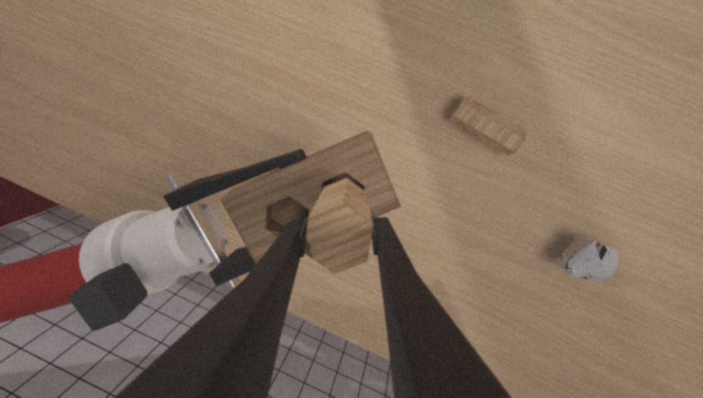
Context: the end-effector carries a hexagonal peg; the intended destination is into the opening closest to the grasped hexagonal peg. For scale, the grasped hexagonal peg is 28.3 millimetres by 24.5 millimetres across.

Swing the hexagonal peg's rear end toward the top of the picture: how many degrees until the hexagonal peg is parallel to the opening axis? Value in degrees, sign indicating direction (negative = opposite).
-3
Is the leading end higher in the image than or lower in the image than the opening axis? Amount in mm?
Lower, 0.5 mm
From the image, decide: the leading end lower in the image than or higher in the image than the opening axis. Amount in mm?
Lower, 0.5 mm
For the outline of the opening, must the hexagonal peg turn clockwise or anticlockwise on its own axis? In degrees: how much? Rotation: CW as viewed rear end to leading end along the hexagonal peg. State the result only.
Anticlockwise, 1°
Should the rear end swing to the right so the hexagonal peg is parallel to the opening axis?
Yes
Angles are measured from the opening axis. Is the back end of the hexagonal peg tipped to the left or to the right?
left
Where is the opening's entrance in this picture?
(342,196)
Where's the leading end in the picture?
(343,202)
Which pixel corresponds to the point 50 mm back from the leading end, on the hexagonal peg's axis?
(340,225)
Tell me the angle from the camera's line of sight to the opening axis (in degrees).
14°
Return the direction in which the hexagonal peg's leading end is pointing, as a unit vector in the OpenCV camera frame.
[0.01, -0.20, 0.98]
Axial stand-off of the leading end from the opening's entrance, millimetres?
Can't tell exactly from nearly end-on: roughly 0 to 20 mm. A side view would help.
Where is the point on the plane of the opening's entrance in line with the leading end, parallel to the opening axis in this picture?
(342,197)
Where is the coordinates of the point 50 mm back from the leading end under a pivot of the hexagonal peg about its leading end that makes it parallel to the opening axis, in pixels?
(349,230)
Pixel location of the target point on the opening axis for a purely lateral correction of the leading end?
(343,201)
